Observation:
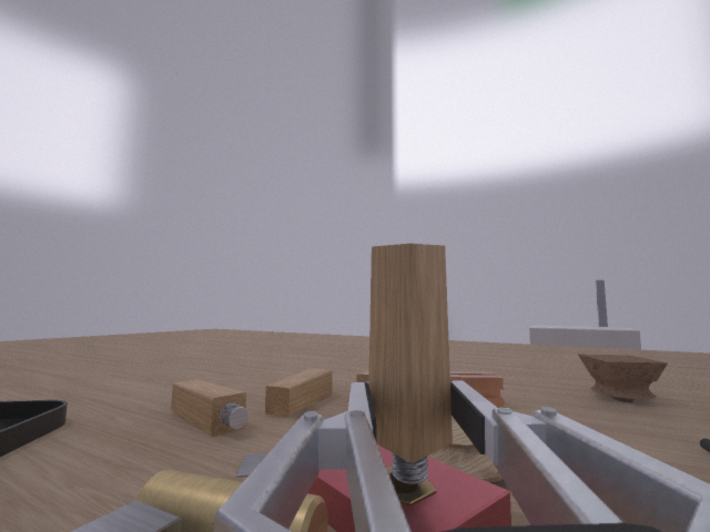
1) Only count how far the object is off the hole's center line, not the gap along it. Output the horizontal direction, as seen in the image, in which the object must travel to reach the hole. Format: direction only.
left
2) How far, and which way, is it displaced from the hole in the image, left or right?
5 mm right
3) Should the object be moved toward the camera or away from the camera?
toward the camera
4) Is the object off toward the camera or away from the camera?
away from the camera
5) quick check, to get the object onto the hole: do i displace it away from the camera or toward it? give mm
toward the camera, 2 mm
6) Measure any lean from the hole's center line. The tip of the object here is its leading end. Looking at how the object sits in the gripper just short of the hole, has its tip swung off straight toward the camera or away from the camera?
Its tip has swung 6.1° away from the camera.
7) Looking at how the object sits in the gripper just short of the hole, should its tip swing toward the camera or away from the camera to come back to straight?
Its tip should swing 6.1° toward the camera.
